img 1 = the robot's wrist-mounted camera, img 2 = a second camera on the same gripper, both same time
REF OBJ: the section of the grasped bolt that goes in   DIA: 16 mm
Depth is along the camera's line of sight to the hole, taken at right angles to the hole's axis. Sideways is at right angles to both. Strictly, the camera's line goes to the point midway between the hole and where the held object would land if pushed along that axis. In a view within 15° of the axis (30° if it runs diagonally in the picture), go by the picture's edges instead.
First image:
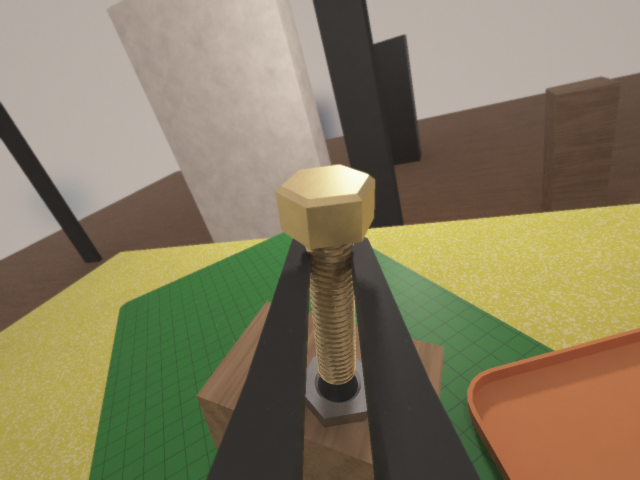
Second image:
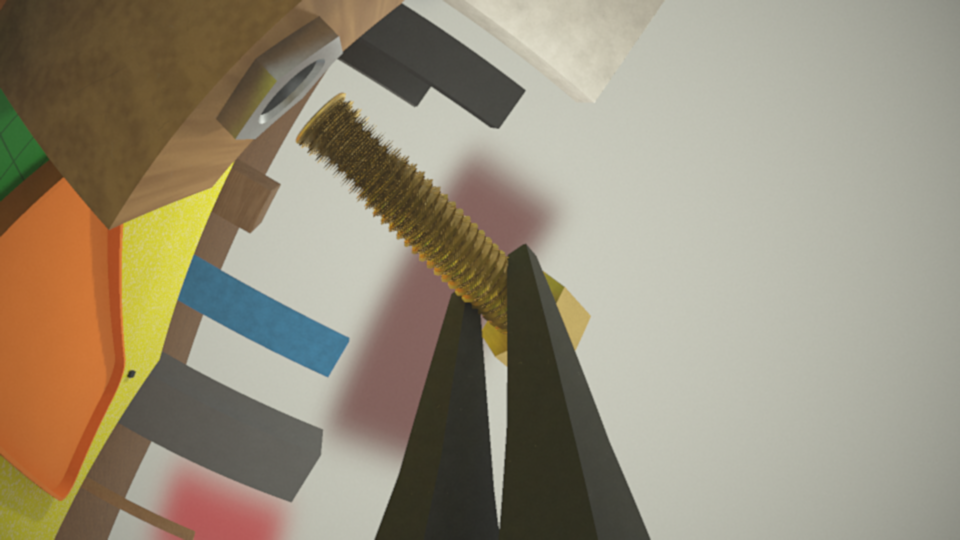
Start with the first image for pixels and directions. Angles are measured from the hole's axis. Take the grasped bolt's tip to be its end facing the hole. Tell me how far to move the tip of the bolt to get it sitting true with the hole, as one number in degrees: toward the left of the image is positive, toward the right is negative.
2°

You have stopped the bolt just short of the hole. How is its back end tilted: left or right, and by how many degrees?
Left, 2°

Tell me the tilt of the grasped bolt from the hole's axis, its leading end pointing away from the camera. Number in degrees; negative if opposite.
1
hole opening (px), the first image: [337, 381]
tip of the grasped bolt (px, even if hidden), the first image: [337, 368]
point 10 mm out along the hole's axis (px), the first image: [337, 366]
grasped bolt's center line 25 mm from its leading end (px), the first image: [334, 326]
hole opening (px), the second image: [291, 91]
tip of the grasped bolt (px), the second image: [318, 116]
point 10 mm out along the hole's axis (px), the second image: [321, 121]
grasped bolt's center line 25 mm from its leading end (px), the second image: [396, 191]
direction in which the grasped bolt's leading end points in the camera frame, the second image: [-0.66, -0.64, -0.38]
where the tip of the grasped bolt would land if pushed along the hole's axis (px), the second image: [293, 89]
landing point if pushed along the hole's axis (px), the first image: [337, 381]
